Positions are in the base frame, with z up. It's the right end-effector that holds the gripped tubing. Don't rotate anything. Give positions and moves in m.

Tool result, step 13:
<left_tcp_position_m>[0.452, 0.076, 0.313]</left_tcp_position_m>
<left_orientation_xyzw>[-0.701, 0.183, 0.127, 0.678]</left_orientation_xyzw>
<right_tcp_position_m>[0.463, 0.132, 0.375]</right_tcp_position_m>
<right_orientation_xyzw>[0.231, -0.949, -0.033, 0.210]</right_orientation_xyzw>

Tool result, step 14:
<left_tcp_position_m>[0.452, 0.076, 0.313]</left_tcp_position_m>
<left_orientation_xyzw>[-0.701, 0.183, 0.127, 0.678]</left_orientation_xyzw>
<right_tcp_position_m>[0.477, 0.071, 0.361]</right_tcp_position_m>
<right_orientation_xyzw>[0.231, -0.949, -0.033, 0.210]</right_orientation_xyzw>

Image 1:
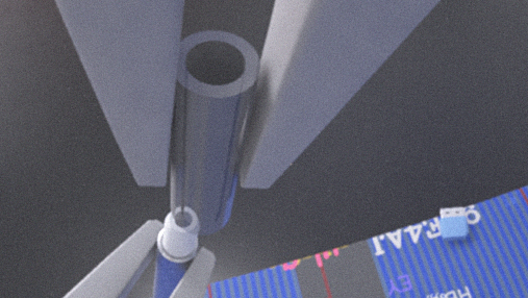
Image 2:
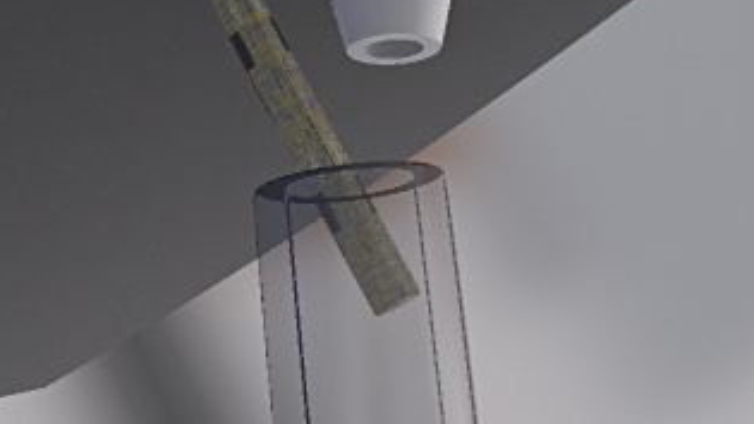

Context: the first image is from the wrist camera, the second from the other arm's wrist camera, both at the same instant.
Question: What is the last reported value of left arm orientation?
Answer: [-0.701, 0.183, 0.127, 0.678]
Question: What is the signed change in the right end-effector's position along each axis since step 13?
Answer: [0.014, -0.061, -0.014]
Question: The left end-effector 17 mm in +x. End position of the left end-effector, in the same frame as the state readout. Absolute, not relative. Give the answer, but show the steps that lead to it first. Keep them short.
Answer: Now at [0.452, 0.076, 0.313]
Move by [0.017, 0.000, 0.000]
x: 0.452 + 0.017 = 0.469
y: 0.076 + 0.000 = 0.076
z: 0.313 + 0.000 = 0.313
Answer: [0.469, 0.076, 0.313]
